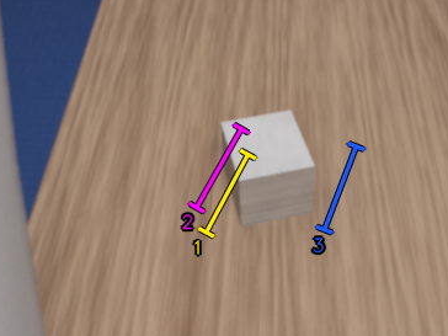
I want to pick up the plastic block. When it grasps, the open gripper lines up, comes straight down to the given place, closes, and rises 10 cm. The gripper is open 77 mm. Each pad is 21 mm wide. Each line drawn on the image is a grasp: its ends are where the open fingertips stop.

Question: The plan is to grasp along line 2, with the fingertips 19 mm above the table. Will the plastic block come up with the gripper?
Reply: No
